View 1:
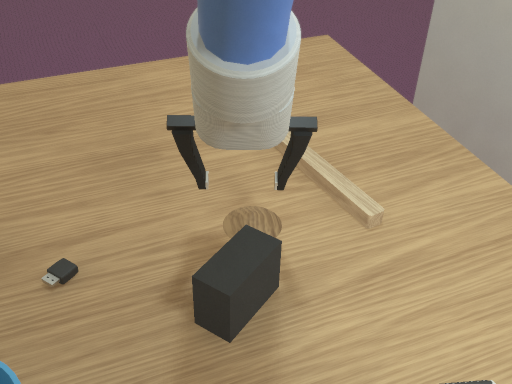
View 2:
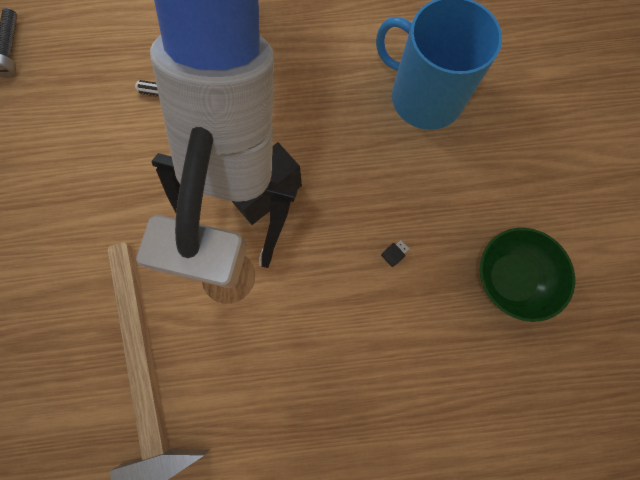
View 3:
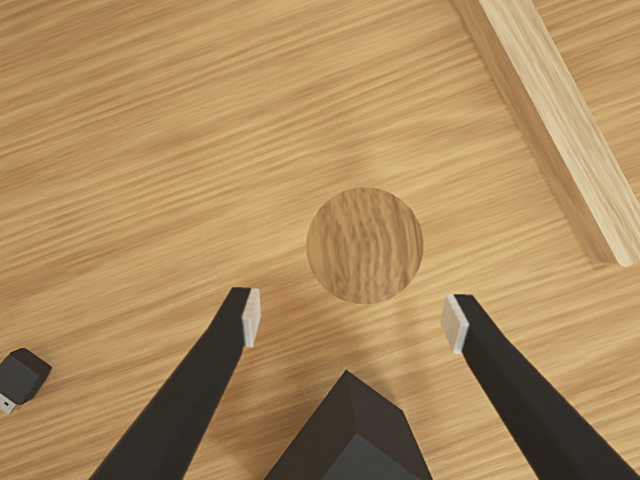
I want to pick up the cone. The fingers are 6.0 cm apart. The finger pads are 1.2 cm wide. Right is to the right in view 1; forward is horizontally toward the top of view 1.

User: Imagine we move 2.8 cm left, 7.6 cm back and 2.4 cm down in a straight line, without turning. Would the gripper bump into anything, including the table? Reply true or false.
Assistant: true
